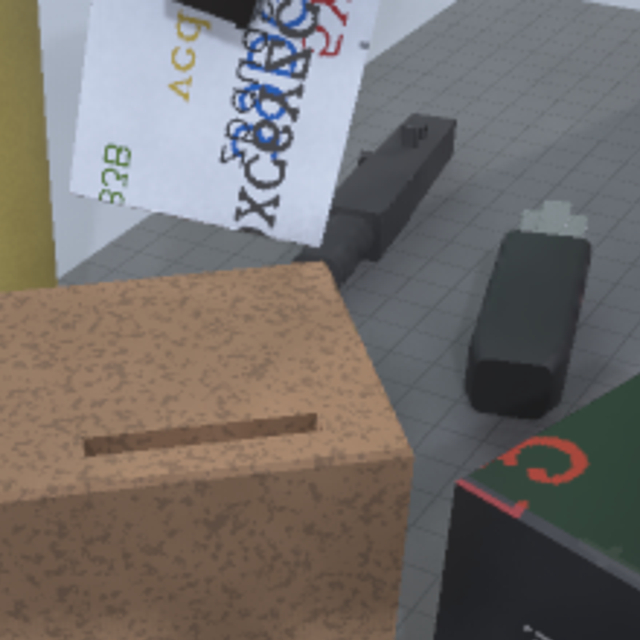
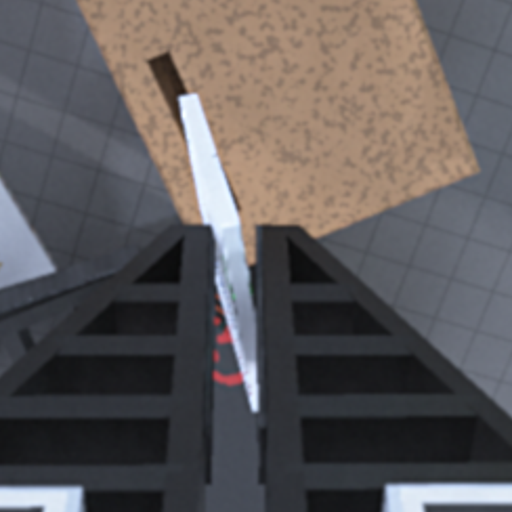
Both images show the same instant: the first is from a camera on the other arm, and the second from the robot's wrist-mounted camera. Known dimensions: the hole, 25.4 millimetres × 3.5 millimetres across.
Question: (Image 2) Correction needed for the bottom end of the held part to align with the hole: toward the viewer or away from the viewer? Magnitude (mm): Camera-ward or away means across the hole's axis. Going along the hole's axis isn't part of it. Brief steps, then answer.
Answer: Image 2: leading end at (204, 181), hole at (195, 137)
Image 1: leading end at (195, 218), hole at (202, 434)
Let g be the gap along the axis, d the offset away from image 2's camera, and s the offset to the right in image 2
s ≈ 1.7 mm
In image 2 it looks 5.4 mm out along the axis: 0.27 g + 0.96 d - 0.02 s = 5.4
In image 1 it looks 19.9 mm out along the axis: 0.83 g - 0.21 d + 0.52 s = 19.9
Solving: g = 22.7 mm, d = -0.7 mm
So: 0.7 mm away
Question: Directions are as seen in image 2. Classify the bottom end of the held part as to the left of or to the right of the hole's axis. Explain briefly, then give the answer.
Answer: Leading end at (204, 181), hole at (195, 137)
Gap along the axis ≈ 22.7 mm
Pushed straight in, it lands at (207, 133)
Its miss has a component of 12.1 px to the right
Scale that way ≈ 7.07 px/mm
Offset = 12.1 / 7.07 = 1.7 mm
So: right
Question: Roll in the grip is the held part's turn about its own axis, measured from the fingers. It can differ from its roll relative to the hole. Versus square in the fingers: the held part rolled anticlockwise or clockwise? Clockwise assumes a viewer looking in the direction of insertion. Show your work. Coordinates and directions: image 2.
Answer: Across its leading end, its midline runs from (195, 183) to (212, 179)
Square in the fingers, that would run from (195, 182) to (212, 181)
So it's rolled about 9° anticlockwise
So: anticlockwise
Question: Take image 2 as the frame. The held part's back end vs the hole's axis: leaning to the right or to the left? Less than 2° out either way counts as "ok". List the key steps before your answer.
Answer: Leading end at (204, 181)
30 mm back along its center line: (243, 311)
If it were straight, that would be at (196, 268)
The difference has a component of 51.5 px to the right
At about 9.61 px/mm, that's 51.5 / 9.61 = 5.4 mm
Its back end leans asin(5.4 / 30) = 10° that way, so its leading end points to the left
So: right
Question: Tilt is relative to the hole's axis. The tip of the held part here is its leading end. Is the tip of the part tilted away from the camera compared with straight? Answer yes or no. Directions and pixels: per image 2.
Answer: no
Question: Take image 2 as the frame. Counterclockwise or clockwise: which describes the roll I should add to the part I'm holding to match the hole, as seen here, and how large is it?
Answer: Counterclockwise, 14°.
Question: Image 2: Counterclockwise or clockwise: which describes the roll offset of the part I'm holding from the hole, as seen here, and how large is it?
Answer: Clockwise, 14°.
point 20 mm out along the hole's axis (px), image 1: (197, 255)
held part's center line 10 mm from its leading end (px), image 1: (215, 106)
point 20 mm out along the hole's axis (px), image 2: (190, 178)
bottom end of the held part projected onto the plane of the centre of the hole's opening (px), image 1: (202, 424)
